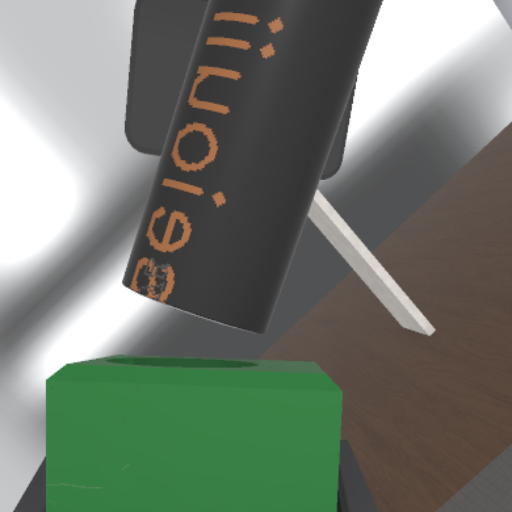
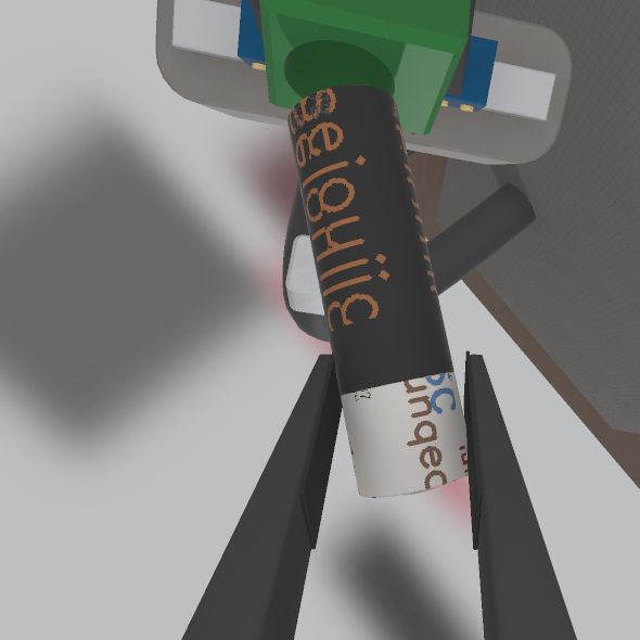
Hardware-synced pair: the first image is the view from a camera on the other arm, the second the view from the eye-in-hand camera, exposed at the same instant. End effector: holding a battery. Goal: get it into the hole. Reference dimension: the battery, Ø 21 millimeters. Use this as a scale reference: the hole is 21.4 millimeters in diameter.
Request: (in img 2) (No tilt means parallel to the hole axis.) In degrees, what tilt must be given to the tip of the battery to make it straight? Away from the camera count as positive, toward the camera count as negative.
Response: +3°

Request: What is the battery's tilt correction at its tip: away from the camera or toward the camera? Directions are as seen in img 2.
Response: The tip needs 3° away from the camera.

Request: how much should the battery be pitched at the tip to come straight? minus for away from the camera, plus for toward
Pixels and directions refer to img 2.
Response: -3°

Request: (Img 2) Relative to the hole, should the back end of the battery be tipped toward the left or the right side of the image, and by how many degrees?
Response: Toward the left side, 17 degrees

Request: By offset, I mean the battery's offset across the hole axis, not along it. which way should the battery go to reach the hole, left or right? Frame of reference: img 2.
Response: left
